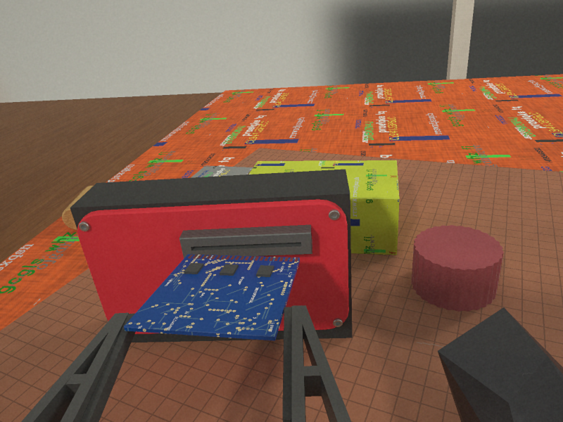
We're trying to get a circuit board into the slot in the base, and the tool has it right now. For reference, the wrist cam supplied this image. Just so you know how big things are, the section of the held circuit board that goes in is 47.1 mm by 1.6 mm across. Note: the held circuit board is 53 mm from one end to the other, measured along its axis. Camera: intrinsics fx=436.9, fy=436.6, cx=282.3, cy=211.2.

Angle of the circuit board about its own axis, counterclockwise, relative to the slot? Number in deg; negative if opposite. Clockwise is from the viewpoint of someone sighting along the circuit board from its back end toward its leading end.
-1
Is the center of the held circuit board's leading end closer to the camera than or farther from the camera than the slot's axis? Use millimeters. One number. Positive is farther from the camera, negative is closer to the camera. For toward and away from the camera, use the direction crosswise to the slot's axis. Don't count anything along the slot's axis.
-0.2
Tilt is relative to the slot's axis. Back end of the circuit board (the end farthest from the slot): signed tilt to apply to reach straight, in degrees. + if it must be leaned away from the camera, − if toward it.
6°
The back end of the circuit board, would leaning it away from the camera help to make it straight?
Yes
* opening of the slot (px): [245, 246]
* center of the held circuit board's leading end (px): [242, 257]
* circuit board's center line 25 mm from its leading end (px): [224, 287]
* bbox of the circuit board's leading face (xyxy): [188, 254, 298, 261]
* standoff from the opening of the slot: 8.6 mm
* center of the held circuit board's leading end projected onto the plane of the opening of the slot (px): [245, 246]
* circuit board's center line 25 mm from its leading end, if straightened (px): [232, 296]
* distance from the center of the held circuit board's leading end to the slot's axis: 0.2 mm
